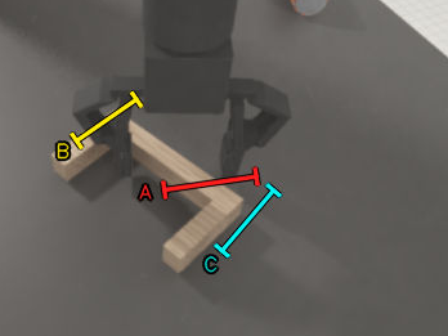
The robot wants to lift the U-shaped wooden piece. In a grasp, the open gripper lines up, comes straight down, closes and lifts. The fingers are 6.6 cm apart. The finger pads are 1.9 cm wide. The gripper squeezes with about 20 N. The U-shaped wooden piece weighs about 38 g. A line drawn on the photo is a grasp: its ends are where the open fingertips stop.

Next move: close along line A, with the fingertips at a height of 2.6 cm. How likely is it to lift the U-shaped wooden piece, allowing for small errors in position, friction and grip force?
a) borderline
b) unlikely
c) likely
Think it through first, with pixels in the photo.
Open fingertips: (164, 189) and (256, 176)
Way in: clear.
Between the pads: nothing. They close 0.7 cm short of it.
Answer: b
